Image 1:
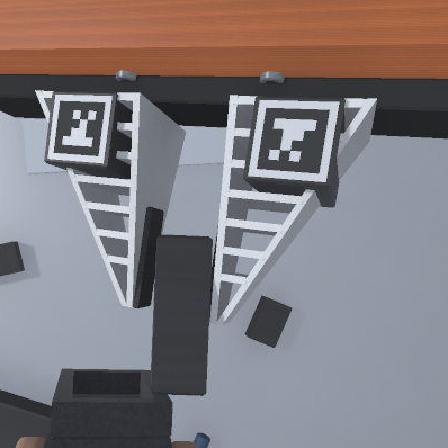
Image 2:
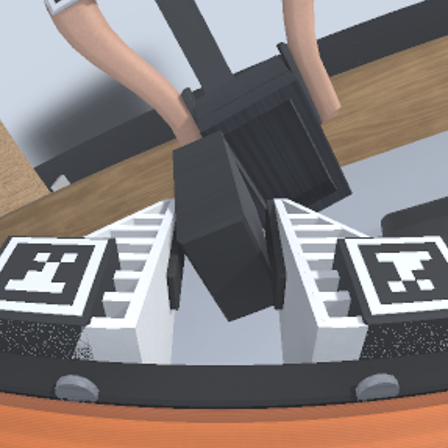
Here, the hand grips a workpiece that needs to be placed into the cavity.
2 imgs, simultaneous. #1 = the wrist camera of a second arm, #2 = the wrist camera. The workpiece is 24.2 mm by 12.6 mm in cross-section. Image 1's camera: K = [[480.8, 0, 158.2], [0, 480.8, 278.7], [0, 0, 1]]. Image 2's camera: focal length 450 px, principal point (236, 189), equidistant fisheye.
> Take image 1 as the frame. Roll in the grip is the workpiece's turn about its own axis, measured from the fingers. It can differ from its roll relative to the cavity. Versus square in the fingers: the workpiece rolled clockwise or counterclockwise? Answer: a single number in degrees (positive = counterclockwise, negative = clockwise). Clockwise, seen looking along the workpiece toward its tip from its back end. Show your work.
Across its tip, its midline runs from (153, 383) to (197, 385)
Square in the fingers, that would run from (155, 381) to (196, 386)
So it's rolled about 22° counterclockwise
So: 22
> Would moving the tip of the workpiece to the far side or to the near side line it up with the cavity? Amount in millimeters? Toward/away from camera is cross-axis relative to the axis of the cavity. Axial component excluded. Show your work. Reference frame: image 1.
Image 1: tip at (175, 384), cavity at (109, 383)
Image 2: tip at (215, 178), cavity at (282, 165)
Let g be the gap along the axis, d the offset away from image 1's camera, and s the offset to the right in image 1
s ≈ 16.9 mm
In image 1 it looks 0.1 mm out along the axis: 0.98 g + 0.21 d - 0.01 s = 0.1
In image 2 it looks -4.5 mm out along the axis: 0.53 g + 0.85 d - 0.05 s = -4.5
Solving: g = 1.4 mm, d = -5.2 mm
So: far side, 5.2 mm
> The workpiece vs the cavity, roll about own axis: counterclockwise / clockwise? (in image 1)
clockwise
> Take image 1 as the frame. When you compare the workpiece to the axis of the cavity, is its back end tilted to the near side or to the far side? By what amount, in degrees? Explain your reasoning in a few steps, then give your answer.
If it were straight, the workpiece would be seen about 78° from end-on
It's seen about 78° from end-on
Its back end leans 78 - 78 = 0°
So: 0°
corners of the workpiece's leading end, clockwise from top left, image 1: (153, 374), (193, 376), (202, 396), (153, 394)
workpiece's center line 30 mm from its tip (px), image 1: (180, 265)
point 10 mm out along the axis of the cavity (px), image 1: (111, 345)
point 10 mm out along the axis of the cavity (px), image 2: (292, 185)
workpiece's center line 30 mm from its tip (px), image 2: (231, 253)
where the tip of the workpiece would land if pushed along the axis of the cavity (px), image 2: (214, 175)
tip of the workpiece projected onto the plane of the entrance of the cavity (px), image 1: (175, 390)
